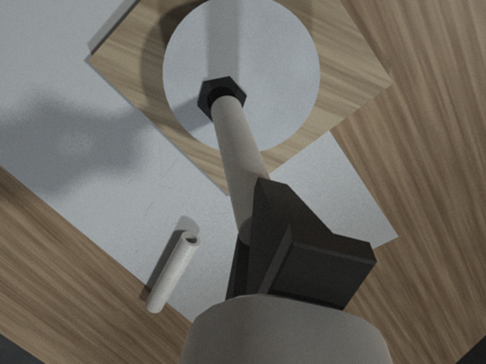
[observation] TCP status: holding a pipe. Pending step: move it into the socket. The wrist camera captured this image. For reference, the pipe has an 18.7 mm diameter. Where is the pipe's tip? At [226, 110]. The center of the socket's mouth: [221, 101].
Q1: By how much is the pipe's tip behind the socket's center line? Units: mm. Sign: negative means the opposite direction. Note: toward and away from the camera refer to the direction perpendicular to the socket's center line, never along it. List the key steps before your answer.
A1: Tip at [226, 110], socket at [221, 101]
Gap along the axis ≈ 13.3 mm
Pushed straight in, it lands at [227, 103]
Its miss has a component of 1.1 px away from the viewer
Scale that way ≈ 1.54 px/mm
Offset = 1.1 / 1.54 = 0.7 mm
Final answer: 0.7

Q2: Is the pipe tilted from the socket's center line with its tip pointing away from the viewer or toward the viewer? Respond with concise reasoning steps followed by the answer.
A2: Tip at [226, 110]
50 mm back along its center line: [240, 155]
If it were straight, that would be at [220, 144]
The difference has a component of 8.2 px away from the viewer
At about 1.9 px/mm, that's 8.2 / 1.9 = 4.3 mm
Its back end leans asin(4.3 / 50) = 5° that way, so its tip points toward the viewer
Final answer: toward

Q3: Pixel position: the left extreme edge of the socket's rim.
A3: [207, 98]

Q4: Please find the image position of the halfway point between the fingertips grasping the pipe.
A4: [261, 208]

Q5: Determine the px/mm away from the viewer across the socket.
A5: 1.5

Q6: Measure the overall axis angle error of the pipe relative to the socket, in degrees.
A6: 13
